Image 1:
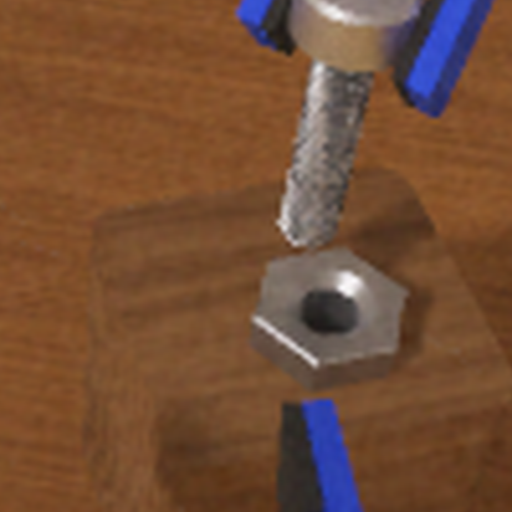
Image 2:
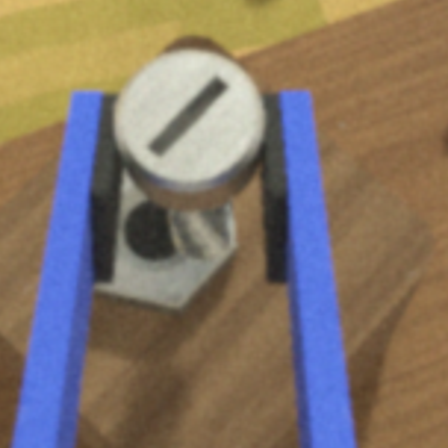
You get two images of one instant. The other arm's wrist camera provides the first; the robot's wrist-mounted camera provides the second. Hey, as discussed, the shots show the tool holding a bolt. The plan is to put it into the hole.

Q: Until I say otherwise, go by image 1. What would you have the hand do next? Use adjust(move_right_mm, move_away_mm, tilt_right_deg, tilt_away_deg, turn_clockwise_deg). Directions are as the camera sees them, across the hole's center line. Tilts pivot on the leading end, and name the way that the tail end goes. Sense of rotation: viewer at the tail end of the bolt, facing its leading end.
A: adjust(5.1, -5.1, -2, 1, 0)
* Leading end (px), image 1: (307, 227)
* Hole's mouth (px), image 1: (331, 302)
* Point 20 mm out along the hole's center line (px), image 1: (353, 197)
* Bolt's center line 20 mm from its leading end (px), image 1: (332, 117)
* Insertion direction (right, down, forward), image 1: [-0.04, 0.69, 0.72]
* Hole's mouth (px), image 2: (154, 225)
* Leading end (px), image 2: (203, 232)
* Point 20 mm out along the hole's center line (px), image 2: (148, 179)
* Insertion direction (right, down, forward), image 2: [0.00, 0.45, 0.90]
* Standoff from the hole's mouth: 8.1 mm
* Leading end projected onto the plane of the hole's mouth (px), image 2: (203, 249)
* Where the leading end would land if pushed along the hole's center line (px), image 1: (300, 268)
